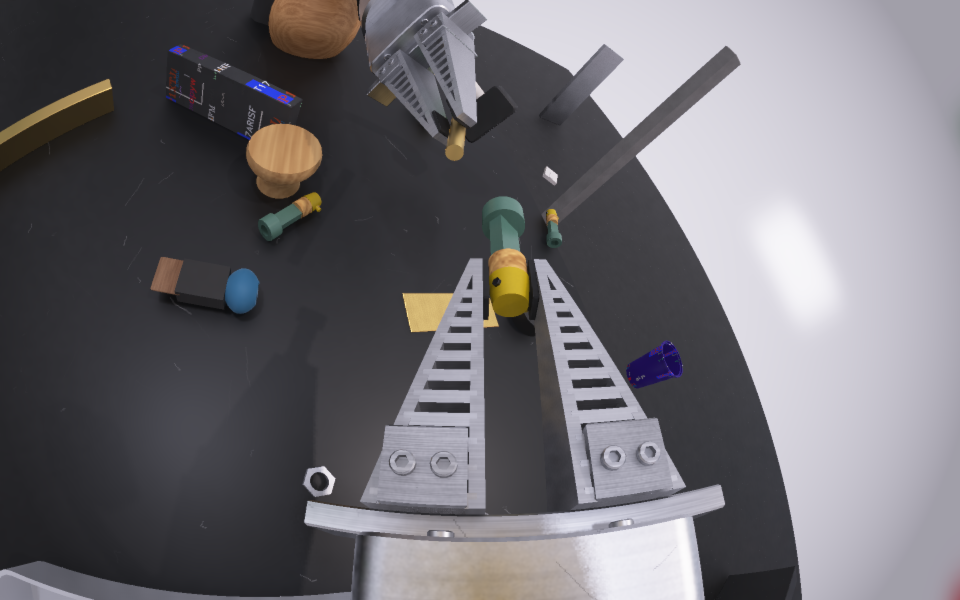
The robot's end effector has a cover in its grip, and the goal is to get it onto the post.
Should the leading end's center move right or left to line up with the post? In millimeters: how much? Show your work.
Leading end at (502, 213), post at (454, 152)
Gap along the axis ≈ 26.5 mm
Pushed straight on, it lands at (499, 182)
Its miss has a component of 45.7 px right
Scale that way ≈ 2.16 px/mm
Offset = 45.7 / 2.16 = 21.2 mm
Answer: Left, 21.2 mm

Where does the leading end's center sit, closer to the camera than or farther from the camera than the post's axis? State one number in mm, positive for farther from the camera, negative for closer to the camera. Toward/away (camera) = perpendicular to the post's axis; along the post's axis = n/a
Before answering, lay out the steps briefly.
Leading end at (502, 213), post at (454, 152)
Gap along the axis ≈ 26.5 mm
Pushed straight on, it lands at (499, 182)
Its miss has a component of 29.2 px farther from the camera
Scale that way ≈ 1.88 px/mm
Offset = 29.2 / 1.88 = 15.5 mm
Answer: 15.5

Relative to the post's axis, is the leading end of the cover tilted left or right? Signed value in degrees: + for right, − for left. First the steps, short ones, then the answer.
Leading end at (502, 213)
50 mm back along its center line: (510, 303)
If it were straight, that would be at (509, 303)
The difference has a component of 0.9 px right
At about 3.13 px/mm, that's 0.9 / 3.13 = 0.3 mm
Its tail end leans asin(0.3 / 50) = 0° that way
Answer: 0
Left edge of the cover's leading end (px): (481, 212)
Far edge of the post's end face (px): (454, 160)
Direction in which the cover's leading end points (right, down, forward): [-0.01, -0.74, 0.67]
